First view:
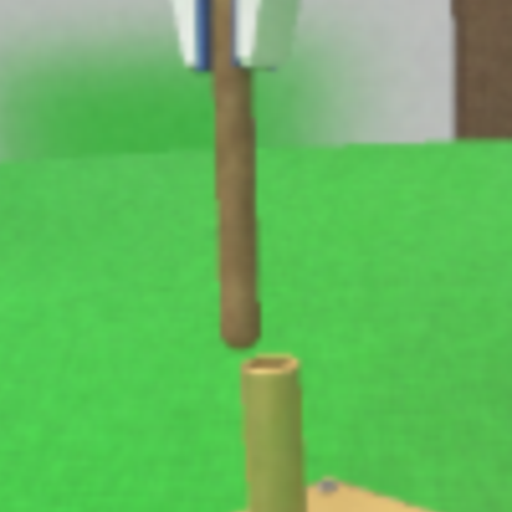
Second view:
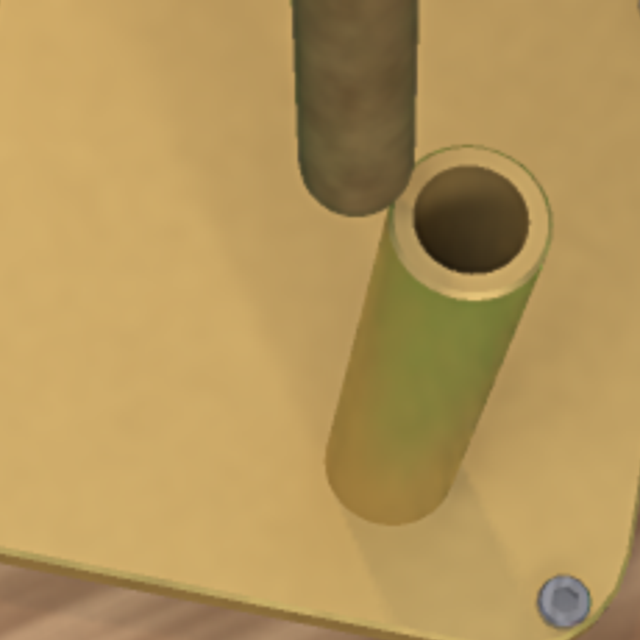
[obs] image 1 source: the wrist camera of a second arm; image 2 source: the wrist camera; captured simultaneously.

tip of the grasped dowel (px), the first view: (241,350)
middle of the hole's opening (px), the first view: (269,363)
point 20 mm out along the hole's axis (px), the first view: (264,265)
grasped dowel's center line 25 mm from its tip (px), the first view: (237,227)
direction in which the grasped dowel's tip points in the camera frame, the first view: [0.02, 0.99, 0.14]
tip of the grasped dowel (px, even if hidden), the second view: (356,190)
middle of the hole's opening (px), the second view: (471,219)
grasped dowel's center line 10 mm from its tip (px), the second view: (356,106)
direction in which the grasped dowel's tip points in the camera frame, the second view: [0.02, 0.37, 0.93]
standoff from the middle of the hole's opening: 1 mm
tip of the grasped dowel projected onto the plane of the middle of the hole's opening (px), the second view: (355,196)
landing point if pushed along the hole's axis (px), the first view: (241,355)

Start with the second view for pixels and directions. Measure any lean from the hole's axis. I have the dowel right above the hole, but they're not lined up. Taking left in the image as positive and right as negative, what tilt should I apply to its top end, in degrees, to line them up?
-8°

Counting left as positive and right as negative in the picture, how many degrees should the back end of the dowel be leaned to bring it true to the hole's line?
-8°

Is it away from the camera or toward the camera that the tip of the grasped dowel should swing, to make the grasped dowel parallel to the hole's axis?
away

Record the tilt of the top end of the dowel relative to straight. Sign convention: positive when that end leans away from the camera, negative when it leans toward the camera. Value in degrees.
7°

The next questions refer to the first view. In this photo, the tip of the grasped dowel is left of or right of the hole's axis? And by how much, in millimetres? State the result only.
6 mm left

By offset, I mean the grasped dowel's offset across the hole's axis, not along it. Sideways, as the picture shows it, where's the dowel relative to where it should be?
Too far left
